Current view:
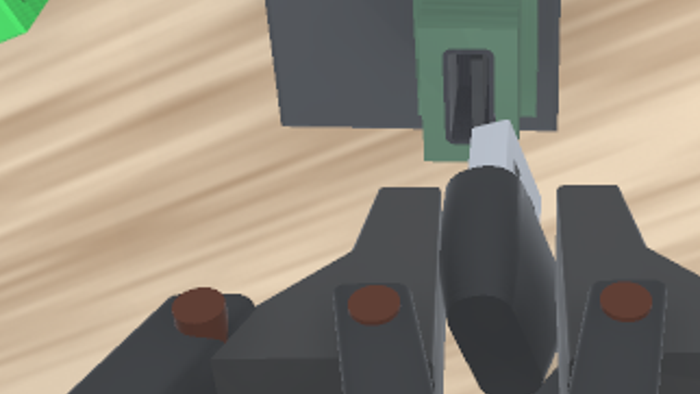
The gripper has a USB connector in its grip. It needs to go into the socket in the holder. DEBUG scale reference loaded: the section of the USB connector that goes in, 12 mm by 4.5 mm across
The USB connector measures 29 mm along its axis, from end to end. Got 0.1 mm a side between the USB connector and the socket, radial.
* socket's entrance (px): (469, 97)
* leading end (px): (507, 163)
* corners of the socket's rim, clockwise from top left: (447, 53), (488, 54), (490, 140), (450, 139)
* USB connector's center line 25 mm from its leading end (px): (497, 316)
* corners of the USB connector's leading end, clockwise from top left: (471, 127), (509, 117), (542, 197), (505, 206)
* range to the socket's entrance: 15.2 cm
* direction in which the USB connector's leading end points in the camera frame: [0.03, -0.60, 0.80]
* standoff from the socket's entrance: 0.9 cm
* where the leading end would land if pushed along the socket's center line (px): (510, 119)
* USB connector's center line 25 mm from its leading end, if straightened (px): (497, 313)
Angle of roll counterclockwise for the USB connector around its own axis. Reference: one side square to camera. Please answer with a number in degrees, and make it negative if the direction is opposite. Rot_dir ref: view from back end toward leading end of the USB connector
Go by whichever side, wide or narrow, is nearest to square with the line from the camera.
+21.5
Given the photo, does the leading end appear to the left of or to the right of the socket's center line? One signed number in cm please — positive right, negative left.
+0.5
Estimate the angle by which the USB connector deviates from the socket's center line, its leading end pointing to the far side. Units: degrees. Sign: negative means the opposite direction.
-1.0
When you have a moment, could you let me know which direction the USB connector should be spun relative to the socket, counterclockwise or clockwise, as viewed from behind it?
Clockwise
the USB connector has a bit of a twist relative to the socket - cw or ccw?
ccw
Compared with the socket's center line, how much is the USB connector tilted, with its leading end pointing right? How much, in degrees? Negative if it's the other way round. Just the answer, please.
0.0
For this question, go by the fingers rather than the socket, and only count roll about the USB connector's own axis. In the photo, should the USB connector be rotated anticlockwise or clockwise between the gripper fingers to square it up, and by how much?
It should be rotated 18.4° clockwise between the fingers.
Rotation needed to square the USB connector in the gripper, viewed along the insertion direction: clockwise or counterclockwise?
Clockwise
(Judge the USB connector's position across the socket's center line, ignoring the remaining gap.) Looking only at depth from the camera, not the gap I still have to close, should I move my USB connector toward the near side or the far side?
Toward the near side.
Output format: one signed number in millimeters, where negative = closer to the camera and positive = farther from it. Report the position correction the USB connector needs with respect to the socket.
-3
